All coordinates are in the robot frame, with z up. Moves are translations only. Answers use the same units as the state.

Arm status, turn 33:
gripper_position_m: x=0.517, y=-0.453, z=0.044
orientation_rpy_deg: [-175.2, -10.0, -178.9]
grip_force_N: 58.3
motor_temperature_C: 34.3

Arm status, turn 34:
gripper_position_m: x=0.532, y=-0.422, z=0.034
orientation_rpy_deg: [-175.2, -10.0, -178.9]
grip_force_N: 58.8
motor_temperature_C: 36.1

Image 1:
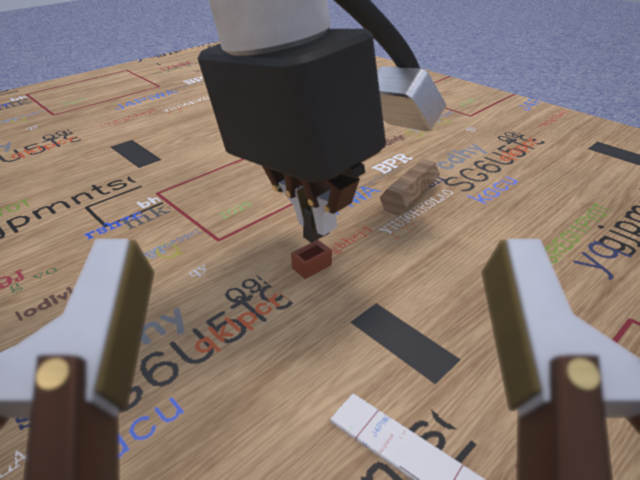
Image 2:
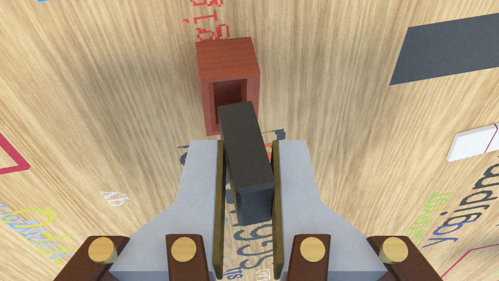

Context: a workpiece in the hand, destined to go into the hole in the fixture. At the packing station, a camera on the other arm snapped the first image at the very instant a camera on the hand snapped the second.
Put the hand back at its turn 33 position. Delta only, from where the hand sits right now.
x=-0.015, y=-0.031, z=0.010
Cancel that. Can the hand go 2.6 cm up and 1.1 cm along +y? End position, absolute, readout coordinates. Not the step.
x=0.532, y=-0.411, z=0.060
